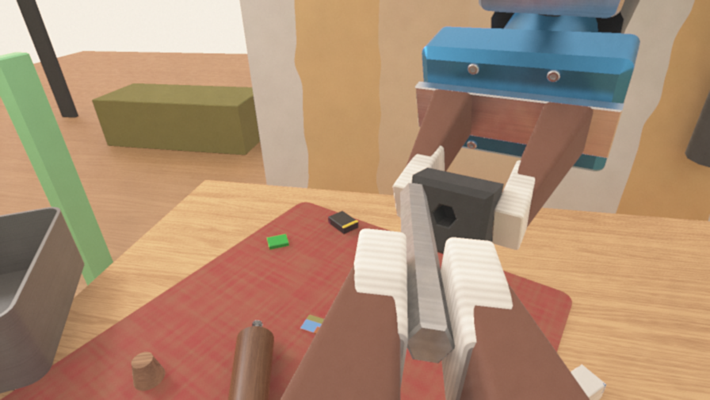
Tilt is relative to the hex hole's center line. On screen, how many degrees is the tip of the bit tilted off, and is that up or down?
3°, up
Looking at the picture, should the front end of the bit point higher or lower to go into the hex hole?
lower
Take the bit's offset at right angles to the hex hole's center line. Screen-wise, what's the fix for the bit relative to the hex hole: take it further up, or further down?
Take it further down on the screen.
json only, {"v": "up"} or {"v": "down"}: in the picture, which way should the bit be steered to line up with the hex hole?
{"v": "down"}
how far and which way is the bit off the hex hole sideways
6.5 mm left
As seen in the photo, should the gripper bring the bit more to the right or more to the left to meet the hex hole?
It should bring it more to the right.
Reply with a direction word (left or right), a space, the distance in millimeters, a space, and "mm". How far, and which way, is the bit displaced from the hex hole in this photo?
left 6.5 mm
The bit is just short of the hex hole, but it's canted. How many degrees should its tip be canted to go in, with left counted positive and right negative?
-26°
